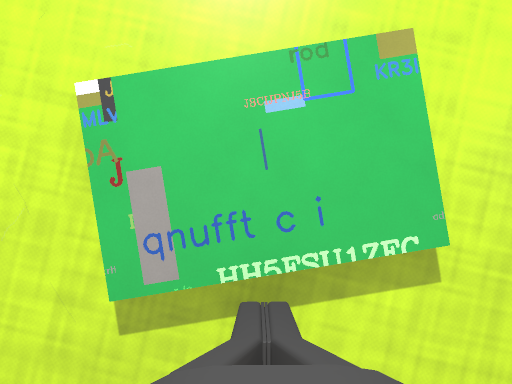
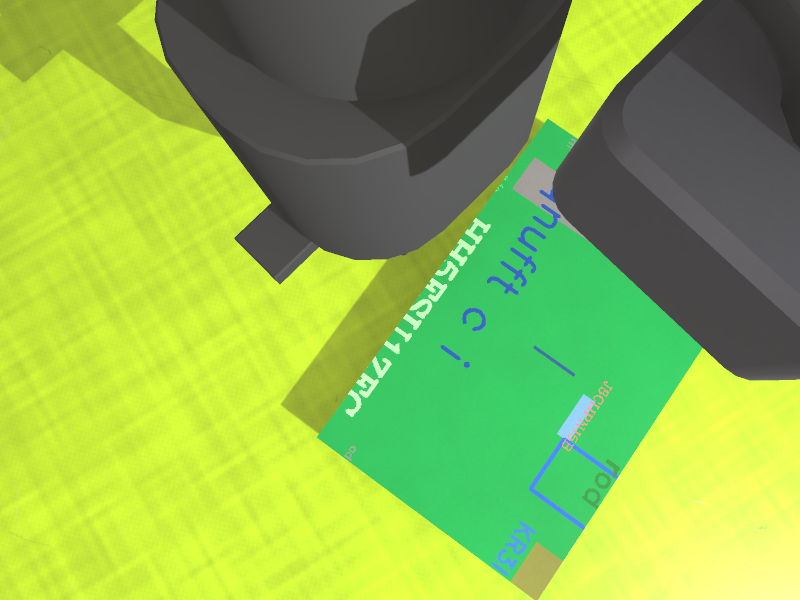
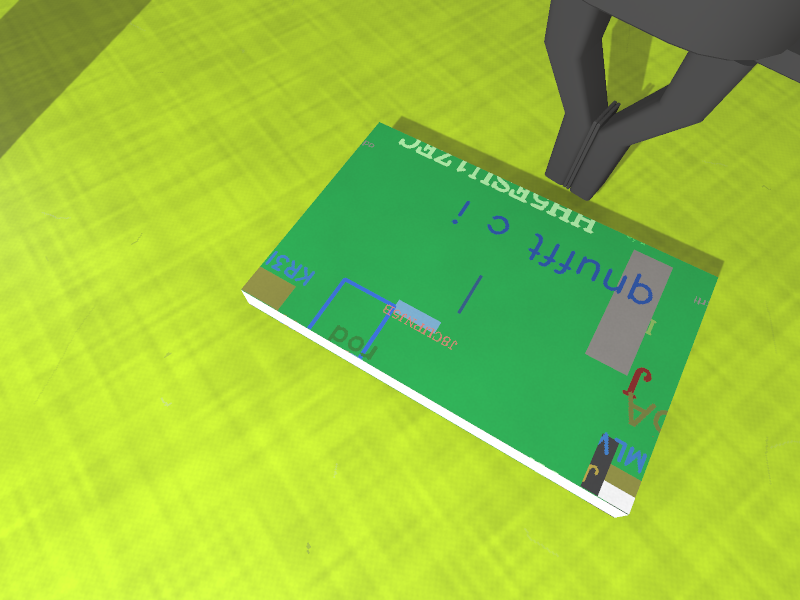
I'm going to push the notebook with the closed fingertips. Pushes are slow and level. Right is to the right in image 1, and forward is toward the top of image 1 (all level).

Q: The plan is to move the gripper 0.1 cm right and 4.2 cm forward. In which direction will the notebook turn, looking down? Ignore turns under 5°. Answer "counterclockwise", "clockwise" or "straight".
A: straight

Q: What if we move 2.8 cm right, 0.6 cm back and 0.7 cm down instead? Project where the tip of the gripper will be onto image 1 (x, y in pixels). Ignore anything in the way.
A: (326, 326)
